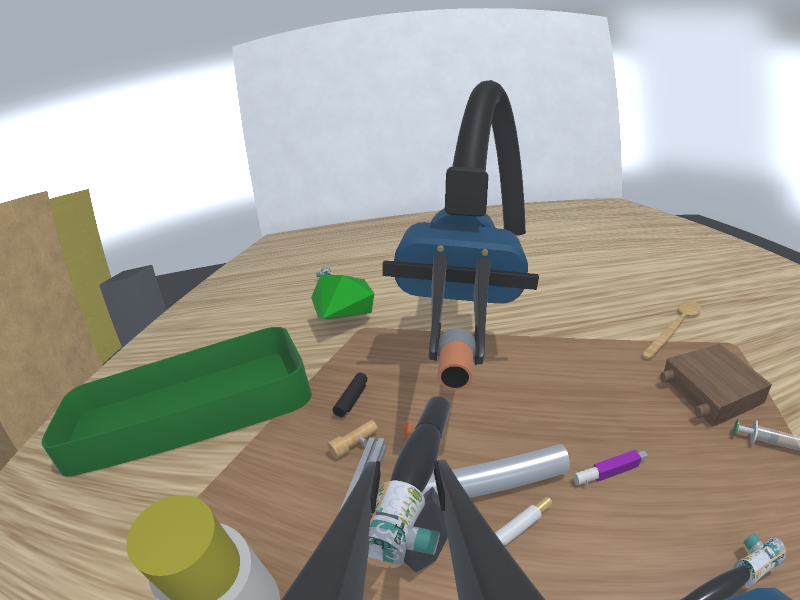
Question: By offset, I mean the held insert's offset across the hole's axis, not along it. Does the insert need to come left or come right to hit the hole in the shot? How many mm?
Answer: Right, 6.4 mm
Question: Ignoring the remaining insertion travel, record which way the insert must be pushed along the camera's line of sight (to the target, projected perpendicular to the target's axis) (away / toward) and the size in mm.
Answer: Toward, 4.3 mm
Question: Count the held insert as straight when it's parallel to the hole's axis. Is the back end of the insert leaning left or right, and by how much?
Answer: Left, 8°
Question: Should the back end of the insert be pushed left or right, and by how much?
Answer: Right, 8°
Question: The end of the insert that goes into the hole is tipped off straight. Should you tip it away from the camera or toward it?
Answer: toward
